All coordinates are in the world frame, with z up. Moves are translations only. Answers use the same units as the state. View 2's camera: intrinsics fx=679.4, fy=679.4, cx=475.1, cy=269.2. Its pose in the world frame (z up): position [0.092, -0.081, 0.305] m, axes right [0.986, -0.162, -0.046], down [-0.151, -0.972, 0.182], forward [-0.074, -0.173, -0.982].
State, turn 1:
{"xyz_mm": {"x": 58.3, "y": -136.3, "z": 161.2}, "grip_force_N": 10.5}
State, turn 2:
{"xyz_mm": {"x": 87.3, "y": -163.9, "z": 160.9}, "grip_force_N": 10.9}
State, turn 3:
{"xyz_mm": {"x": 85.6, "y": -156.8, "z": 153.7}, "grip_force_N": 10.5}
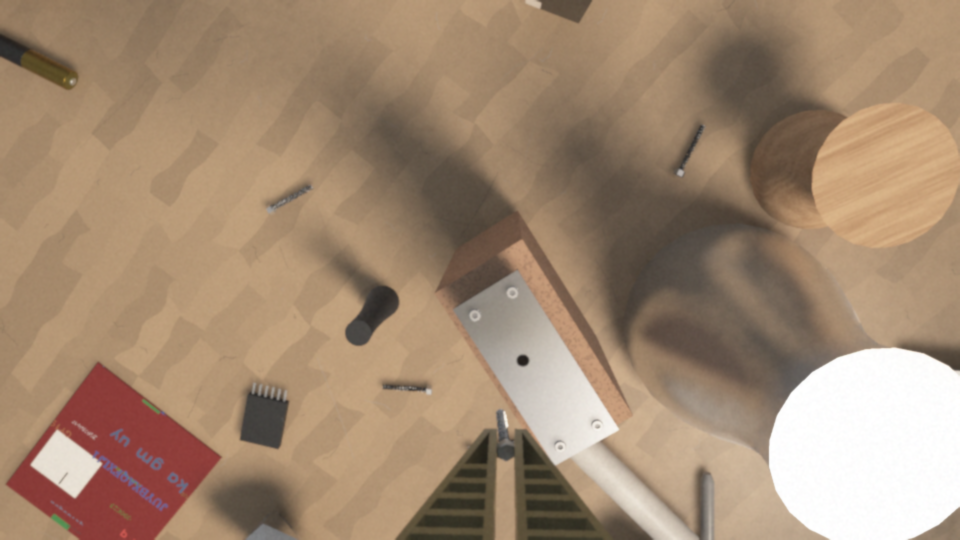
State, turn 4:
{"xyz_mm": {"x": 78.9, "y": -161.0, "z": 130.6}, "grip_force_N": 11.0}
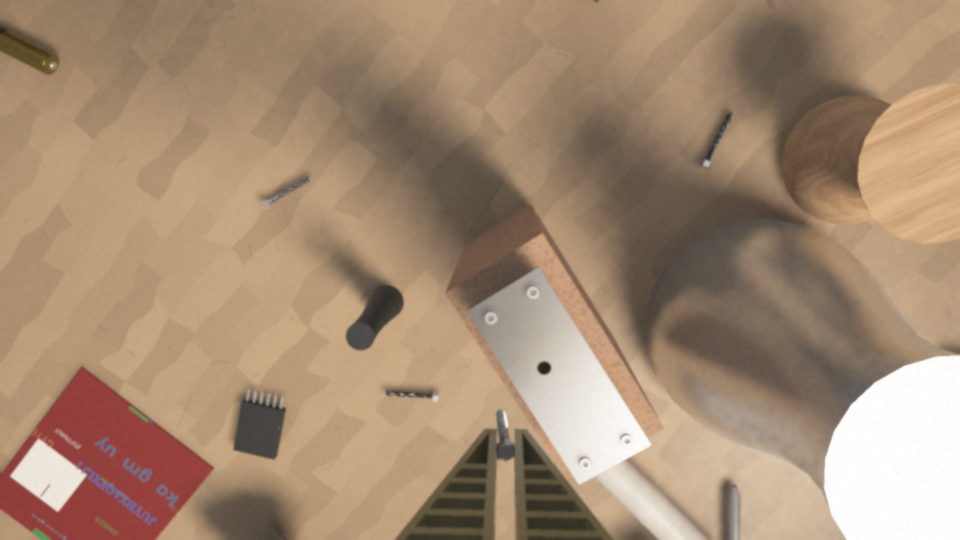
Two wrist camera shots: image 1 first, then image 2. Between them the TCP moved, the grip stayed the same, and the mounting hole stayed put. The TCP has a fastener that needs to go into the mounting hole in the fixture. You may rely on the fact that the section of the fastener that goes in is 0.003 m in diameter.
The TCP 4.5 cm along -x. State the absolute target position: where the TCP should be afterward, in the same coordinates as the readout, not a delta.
{"x": 33.9, "y": -161.0, "z": 130.6}
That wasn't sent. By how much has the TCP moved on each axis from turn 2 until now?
{"x": -8.4, "y": 2.9, "z": -30.3}
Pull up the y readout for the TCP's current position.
-161.0 mm
